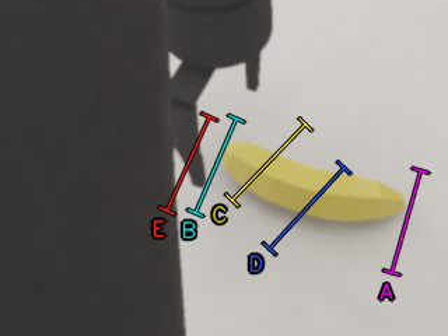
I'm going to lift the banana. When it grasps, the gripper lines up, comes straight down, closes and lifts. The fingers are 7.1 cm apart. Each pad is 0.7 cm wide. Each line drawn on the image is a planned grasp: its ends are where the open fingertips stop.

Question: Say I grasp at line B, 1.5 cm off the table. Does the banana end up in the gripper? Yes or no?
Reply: No
